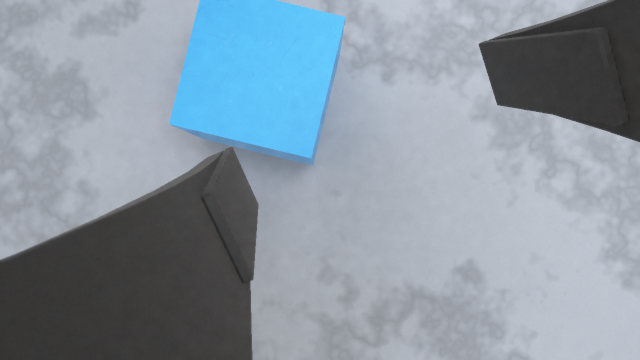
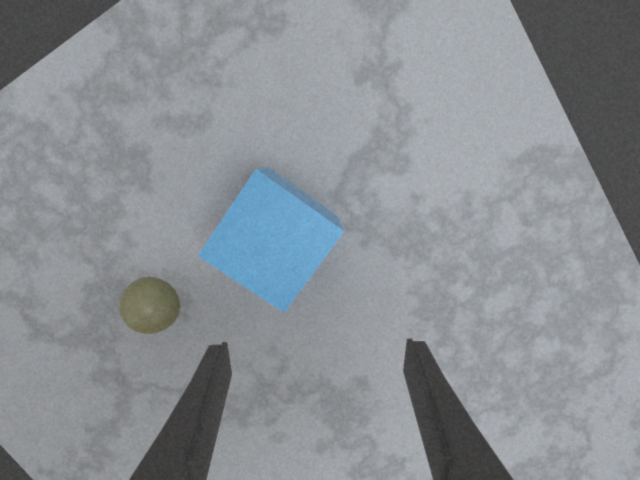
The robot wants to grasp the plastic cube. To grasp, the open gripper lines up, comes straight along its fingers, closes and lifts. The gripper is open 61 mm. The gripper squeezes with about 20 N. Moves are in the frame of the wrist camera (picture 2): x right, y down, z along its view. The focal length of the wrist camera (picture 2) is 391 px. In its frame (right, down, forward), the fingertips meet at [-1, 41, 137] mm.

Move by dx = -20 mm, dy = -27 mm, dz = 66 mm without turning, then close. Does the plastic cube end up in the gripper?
No

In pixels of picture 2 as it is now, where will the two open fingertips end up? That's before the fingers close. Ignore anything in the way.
[220, 266] and [337, 265]

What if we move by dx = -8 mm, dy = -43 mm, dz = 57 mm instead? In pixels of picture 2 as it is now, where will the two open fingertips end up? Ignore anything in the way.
[240, 236] and [363, 234]

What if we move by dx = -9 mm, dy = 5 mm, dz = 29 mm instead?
[225, 349] and [368, 347]

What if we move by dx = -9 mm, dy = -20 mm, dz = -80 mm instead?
[44, 387] and [461, 379]

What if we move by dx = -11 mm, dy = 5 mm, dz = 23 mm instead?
[216, 353] and [365, 350]
